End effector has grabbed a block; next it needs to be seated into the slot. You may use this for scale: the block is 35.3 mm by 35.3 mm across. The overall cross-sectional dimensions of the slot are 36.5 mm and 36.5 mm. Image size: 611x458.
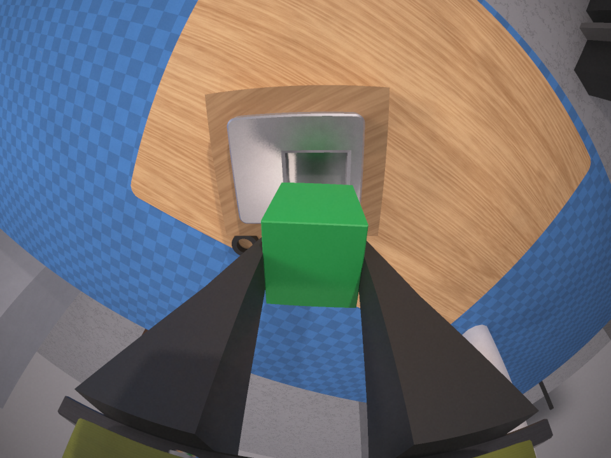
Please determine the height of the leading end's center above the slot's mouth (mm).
29.0 mm
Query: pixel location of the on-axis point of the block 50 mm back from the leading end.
(312, 268)
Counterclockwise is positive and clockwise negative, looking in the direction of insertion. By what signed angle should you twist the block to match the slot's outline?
+2°
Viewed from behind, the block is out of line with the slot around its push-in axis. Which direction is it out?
Clockwise
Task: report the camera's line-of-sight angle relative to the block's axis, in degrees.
22°
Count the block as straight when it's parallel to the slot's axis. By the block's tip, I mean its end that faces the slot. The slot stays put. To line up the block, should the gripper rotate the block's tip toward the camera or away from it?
Rotate the tip 6° toward the camera.
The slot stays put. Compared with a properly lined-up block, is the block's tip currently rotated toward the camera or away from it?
The tip is rotated 6° away from the camera.
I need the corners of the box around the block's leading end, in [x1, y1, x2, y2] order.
[282, 183, 351, 246]
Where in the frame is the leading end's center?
(315, 216)
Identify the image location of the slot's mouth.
(316, 182)
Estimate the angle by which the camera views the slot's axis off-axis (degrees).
21°
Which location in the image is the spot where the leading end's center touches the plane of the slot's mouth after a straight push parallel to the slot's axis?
(316, 194)
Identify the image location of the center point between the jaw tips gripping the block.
(314, 242)
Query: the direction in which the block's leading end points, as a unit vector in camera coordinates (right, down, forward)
[0.06, -0.43, 0.90]
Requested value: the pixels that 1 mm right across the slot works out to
1.7
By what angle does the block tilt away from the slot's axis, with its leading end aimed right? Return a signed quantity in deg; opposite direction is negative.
1
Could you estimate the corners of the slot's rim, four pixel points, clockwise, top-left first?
(284, 153), (347, 153), (345, 209), (288, 209)
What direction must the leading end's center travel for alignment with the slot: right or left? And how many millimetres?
Left, 0.2 mm
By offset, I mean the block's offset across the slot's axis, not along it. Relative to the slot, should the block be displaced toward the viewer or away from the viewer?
Toward the viewer
